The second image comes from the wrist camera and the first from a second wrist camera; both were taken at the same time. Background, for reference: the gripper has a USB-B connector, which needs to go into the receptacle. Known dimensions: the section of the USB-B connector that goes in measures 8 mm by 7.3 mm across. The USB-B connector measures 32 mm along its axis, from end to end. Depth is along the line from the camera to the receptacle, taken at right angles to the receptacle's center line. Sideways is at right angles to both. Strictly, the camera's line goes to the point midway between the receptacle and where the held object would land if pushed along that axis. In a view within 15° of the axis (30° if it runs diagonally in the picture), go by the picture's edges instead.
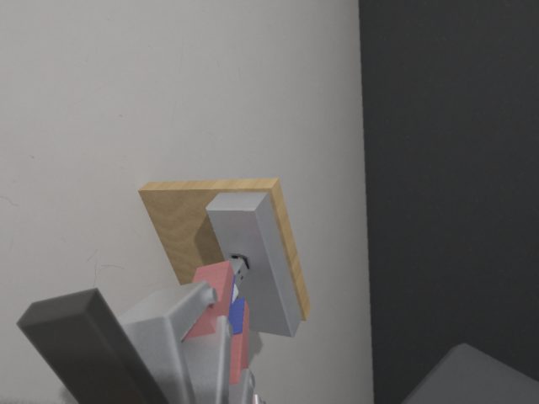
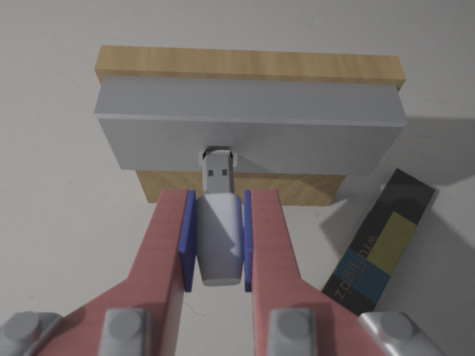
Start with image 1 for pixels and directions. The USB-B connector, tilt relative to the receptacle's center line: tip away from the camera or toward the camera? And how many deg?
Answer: Toward, 4 degrees
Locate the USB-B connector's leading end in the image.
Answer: (239, 265)
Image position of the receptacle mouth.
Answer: (240, 263)
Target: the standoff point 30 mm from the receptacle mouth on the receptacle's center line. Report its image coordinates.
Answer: (207, 313)
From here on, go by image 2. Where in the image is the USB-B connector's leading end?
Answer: (217, 160)
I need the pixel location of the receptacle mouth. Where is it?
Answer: (217, 156)
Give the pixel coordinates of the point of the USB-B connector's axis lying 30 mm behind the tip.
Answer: (221, 273)
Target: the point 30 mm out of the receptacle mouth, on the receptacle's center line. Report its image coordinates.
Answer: (214, 266)
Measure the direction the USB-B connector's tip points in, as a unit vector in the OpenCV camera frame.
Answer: [-0.06, -0.88, 0.48]
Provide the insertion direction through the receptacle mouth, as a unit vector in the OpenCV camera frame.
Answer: [0.00, -0.86, 0.51]
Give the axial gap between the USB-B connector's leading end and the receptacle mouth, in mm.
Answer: 1 mm
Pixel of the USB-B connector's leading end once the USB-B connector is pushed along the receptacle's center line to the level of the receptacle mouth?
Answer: (217, 156)
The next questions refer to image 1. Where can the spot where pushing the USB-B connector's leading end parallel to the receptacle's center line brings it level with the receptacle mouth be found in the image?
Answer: (240, 263)
